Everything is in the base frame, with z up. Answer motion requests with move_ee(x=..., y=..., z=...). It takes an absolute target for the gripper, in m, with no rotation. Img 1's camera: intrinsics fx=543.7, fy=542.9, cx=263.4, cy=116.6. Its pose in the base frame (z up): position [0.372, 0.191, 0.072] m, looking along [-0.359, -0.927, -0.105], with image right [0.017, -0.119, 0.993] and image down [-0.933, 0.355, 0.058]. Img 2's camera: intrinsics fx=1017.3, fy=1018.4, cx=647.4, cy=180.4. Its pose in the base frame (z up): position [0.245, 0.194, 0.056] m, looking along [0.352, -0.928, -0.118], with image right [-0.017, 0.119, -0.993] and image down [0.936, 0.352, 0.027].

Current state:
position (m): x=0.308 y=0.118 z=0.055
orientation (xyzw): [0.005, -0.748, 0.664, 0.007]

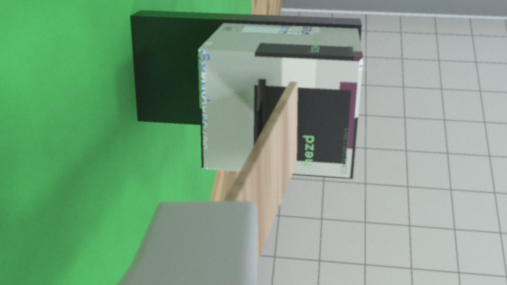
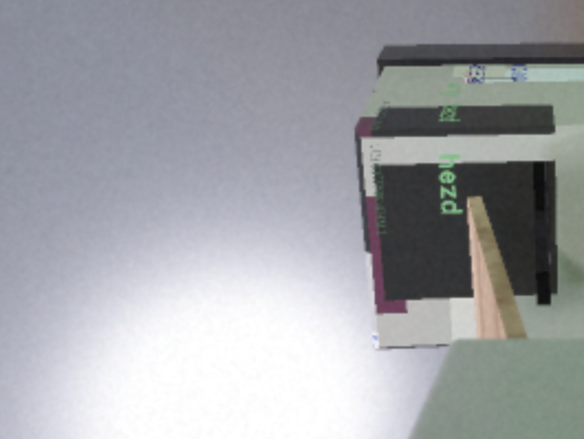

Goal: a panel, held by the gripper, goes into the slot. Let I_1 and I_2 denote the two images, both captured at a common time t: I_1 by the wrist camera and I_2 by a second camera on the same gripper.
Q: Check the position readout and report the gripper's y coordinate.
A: 0.118
